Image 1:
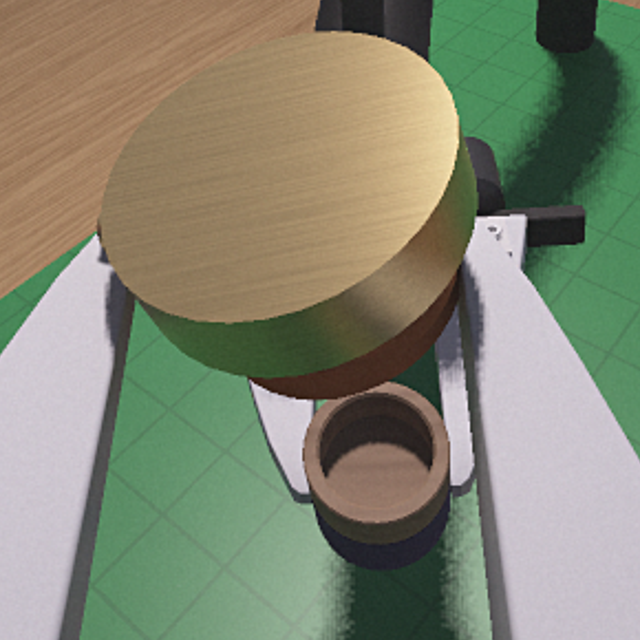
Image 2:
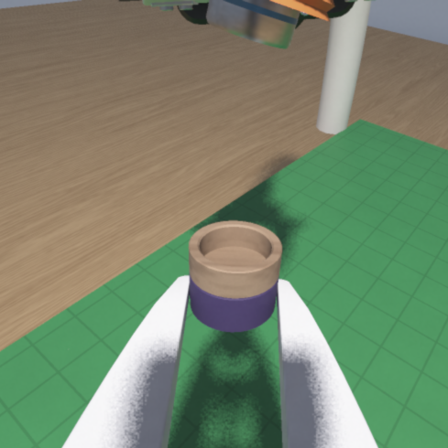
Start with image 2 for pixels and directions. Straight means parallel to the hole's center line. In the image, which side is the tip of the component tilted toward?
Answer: Left
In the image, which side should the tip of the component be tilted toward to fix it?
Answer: Right
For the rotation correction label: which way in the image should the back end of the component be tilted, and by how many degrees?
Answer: Left, 12°
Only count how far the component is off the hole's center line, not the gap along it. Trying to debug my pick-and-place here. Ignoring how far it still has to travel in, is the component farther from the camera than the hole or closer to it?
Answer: Farther
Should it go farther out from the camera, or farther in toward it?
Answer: Farther in toward the camera, 7 mm.
